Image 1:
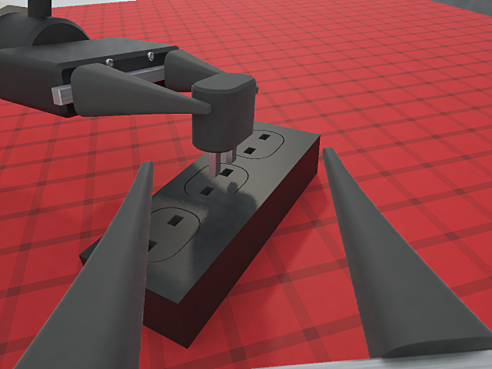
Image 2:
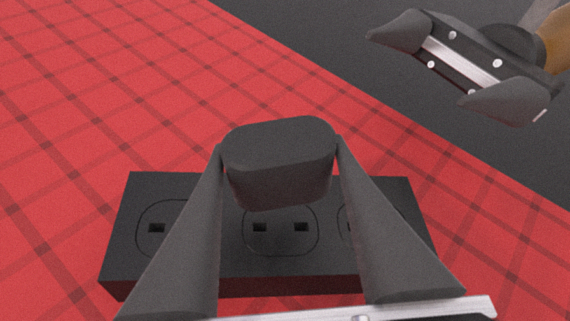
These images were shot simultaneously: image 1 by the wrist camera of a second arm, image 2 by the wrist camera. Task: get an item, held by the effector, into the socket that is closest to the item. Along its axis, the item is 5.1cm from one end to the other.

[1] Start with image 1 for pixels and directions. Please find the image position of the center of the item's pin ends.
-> (223, 168)
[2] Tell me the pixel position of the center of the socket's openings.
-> (216, 181)
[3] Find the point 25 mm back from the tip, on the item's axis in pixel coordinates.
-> (224, 127)
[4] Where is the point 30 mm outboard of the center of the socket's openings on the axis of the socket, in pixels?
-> (212, 137)
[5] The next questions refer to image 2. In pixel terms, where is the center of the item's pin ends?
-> (283, 206)
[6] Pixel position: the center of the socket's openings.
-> (280, 226)
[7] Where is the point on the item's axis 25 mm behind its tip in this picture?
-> (281, 178)
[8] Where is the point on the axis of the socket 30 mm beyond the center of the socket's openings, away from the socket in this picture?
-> (288, 196)
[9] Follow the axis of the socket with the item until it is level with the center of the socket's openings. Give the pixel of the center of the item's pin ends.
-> (281, 217)
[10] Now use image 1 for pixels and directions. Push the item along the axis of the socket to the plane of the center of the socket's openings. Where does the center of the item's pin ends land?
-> (224, 184)
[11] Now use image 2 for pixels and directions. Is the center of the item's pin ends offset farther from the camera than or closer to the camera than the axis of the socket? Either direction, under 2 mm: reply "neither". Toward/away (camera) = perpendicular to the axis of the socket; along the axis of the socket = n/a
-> farther
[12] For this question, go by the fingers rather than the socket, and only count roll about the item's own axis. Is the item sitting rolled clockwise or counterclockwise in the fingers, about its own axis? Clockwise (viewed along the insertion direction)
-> counterclockwise
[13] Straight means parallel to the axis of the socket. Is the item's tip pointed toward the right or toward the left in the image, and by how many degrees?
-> Toward the right, 9.2°
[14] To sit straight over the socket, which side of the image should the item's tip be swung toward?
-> Left
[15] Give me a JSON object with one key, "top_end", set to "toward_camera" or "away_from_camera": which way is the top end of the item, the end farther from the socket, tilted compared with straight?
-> {"top_end": "toward_camera"}
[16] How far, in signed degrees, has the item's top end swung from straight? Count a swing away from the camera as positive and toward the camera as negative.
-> -2.3°
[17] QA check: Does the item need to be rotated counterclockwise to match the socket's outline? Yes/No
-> No
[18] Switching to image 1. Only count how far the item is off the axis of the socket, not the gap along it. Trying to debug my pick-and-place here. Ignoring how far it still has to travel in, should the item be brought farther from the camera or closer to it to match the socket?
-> Farther
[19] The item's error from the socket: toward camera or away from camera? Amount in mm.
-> Toward camera, 3.7 mm.
